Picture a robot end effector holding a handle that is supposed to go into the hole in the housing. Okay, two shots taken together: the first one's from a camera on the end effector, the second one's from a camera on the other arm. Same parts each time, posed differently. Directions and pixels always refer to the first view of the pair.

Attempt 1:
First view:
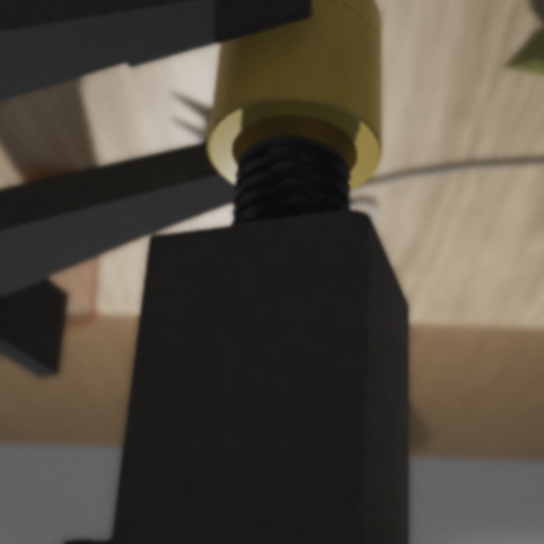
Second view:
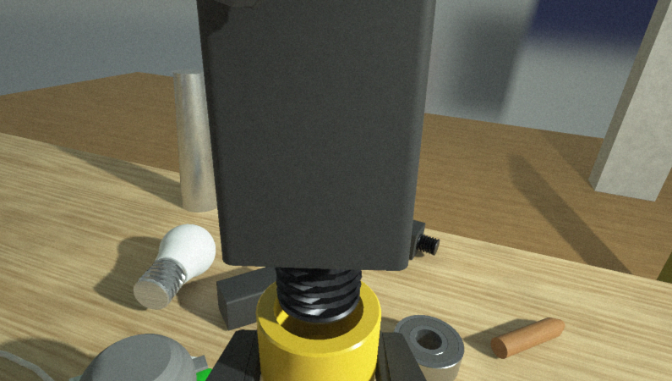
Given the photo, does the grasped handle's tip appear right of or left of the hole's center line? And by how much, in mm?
0.0 mm
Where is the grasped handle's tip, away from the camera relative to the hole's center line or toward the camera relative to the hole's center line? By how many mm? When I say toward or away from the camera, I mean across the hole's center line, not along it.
0.0 mm
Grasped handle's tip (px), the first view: [293, 168]
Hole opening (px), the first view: [294, 155]
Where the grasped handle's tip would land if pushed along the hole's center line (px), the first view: [294, 155]
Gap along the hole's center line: 2.2 mm

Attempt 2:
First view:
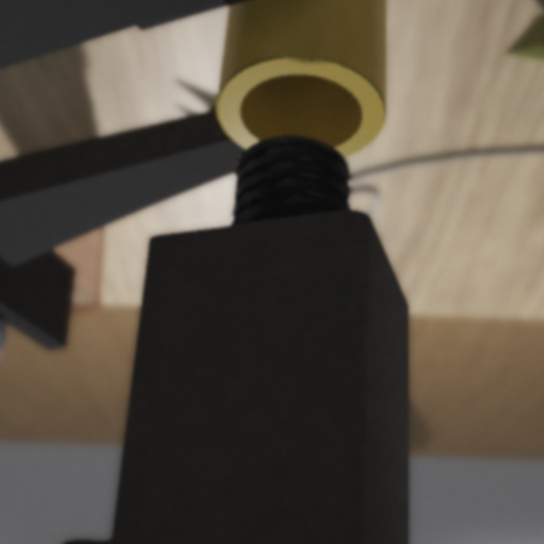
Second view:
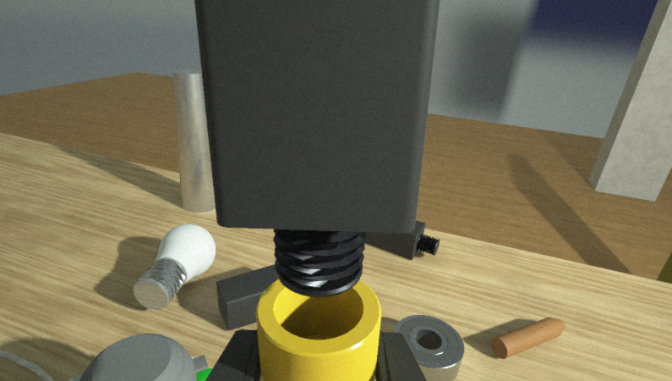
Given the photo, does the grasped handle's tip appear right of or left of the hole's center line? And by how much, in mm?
Left, 0.6 mm
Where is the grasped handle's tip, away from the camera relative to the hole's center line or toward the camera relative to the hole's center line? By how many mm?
Away, 0.3 mm
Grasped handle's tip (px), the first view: [293, 168]
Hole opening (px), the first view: [301, 116]
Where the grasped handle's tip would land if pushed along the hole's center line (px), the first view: [296, 117]
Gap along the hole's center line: 8.7 mm

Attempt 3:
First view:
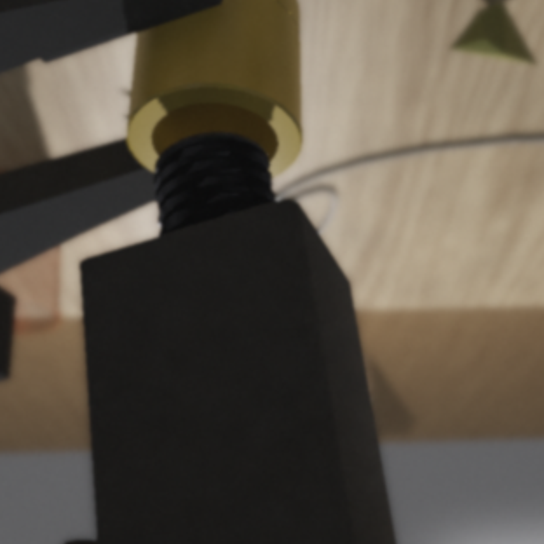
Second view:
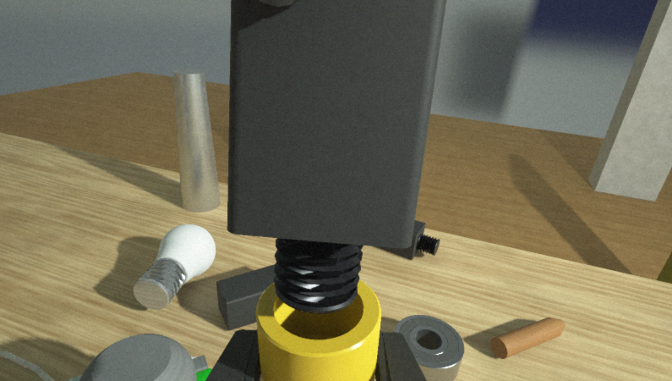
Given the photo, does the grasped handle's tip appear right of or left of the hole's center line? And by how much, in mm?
Left, 0.4 mm
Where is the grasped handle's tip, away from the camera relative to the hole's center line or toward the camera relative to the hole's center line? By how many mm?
Toward, 0.4 mm
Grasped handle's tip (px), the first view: [211, 164]
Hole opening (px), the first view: [215, 143]
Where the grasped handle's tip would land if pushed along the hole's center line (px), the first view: [212, 141]
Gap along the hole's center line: 3.8 mm

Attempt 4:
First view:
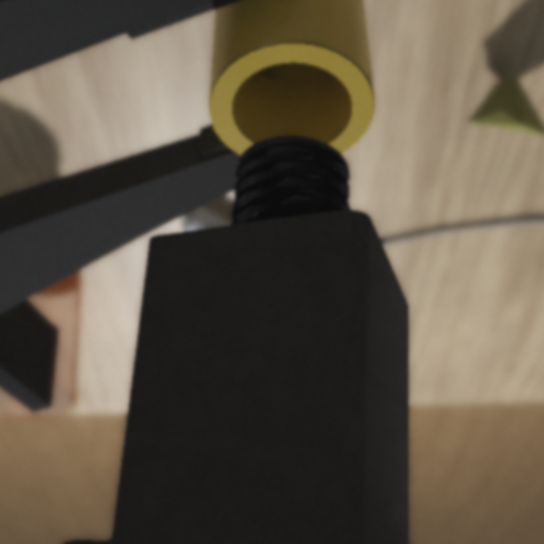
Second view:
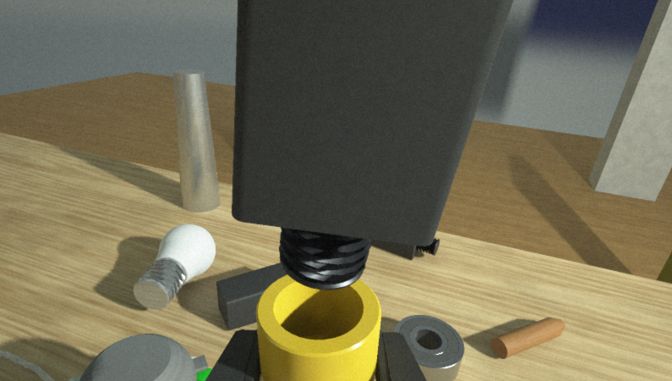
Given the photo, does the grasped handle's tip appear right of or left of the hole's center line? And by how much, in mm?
0.0 mm
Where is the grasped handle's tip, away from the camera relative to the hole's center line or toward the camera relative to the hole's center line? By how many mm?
Away, 0.6 mm
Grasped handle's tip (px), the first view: [293, 168]
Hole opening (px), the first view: [292, 110]
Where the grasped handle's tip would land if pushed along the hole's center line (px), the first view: [292, 113]
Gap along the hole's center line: 10.8 mm
